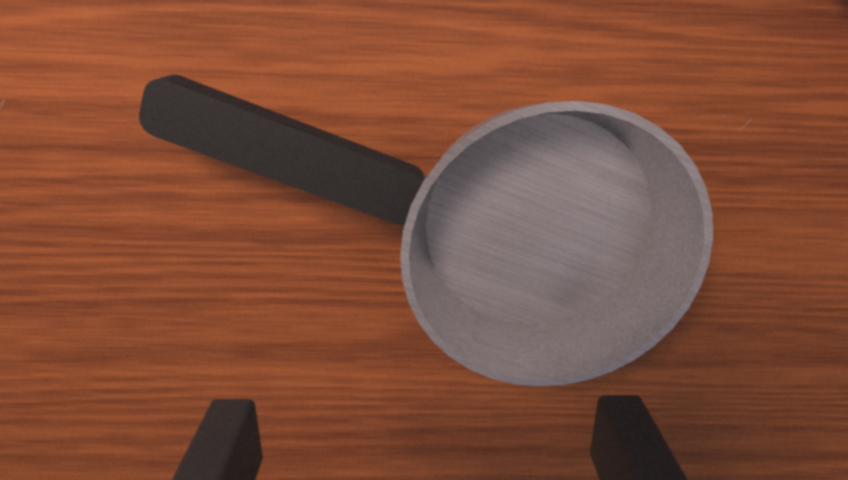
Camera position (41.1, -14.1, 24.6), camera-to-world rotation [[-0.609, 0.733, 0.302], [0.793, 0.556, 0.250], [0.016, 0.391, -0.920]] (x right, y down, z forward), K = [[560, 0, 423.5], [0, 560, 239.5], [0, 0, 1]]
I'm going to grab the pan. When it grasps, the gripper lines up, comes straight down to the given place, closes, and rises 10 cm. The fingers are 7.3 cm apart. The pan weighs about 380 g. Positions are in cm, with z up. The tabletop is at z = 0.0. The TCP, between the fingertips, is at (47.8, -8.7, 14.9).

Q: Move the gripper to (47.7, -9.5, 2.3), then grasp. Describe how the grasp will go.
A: It swings in the fingers, since they grip too far from its center of mass.

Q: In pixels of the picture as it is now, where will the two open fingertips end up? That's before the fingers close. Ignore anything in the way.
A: (322, 209) and (495, 208)

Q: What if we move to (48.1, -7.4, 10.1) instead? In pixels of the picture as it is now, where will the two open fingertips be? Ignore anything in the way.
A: (333, 344) and (570, 342)

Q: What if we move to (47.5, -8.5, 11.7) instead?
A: (302, 342) and (570, 339)

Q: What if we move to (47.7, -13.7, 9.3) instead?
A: (164, 208) and (417, 207)

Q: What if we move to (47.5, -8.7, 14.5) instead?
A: (271, 407) and (596, 403)

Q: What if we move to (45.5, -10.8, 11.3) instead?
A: (273, 234) and (557, 232)

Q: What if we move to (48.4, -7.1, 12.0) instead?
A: (327, 398) and (590, 395)
